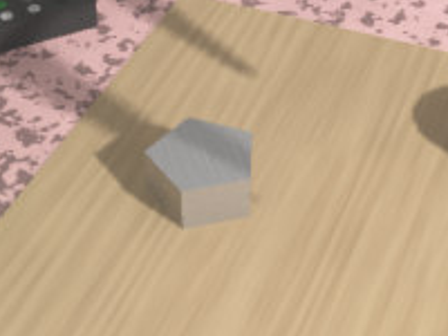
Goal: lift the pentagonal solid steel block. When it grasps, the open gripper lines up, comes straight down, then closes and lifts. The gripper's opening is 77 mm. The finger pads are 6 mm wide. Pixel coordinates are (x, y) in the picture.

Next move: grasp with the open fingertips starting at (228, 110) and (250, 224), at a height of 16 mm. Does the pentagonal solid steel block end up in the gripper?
Yes.
